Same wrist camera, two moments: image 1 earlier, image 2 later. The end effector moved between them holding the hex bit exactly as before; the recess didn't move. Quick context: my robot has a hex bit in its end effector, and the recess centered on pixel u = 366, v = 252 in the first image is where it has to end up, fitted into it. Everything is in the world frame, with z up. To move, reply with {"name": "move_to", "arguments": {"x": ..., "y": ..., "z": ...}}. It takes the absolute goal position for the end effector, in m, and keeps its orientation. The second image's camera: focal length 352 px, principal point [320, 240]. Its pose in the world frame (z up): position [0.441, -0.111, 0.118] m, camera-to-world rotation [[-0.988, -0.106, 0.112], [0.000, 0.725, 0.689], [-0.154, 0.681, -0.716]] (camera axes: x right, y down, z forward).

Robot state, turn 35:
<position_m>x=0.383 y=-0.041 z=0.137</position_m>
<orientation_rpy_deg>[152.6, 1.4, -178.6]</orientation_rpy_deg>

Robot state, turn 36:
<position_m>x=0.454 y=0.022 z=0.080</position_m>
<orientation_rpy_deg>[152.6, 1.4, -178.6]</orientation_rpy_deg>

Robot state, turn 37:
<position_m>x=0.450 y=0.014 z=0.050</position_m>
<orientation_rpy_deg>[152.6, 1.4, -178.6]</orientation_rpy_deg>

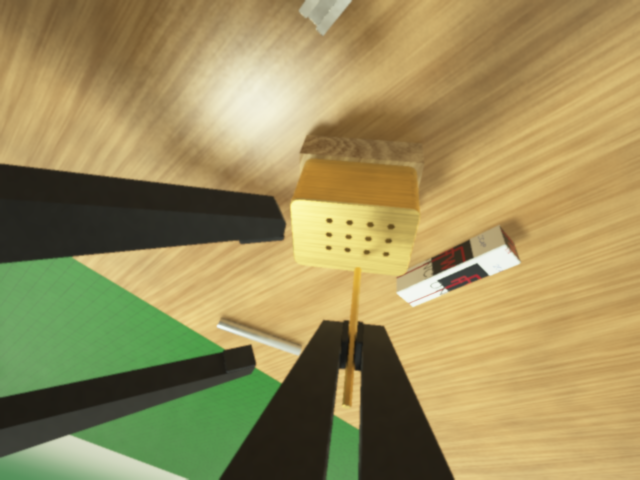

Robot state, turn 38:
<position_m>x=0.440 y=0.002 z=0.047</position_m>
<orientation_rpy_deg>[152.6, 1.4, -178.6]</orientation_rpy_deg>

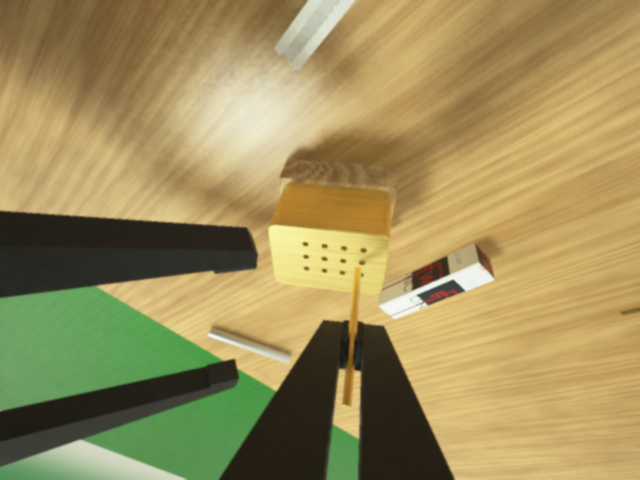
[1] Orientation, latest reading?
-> [152.6, 1.4, -178.6]

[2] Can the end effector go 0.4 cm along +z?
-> {"name": "move_to", "arguments": {"x": 0.440, "y": 0.002, "z": 0.051}}
